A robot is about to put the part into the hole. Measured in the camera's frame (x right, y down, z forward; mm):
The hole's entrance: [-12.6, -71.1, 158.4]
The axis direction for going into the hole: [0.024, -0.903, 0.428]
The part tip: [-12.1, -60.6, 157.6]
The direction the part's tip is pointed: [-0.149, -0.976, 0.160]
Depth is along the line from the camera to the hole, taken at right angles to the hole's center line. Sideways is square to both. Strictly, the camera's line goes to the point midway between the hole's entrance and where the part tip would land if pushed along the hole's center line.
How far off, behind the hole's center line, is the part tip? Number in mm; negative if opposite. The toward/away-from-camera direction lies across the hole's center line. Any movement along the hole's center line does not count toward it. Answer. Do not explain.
3.6
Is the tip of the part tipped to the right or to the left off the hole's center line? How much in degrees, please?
left, 11.9°
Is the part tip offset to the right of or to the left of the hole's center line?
right
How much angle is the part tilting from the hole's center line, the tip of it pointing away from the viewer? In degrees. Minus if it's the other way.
-14.7
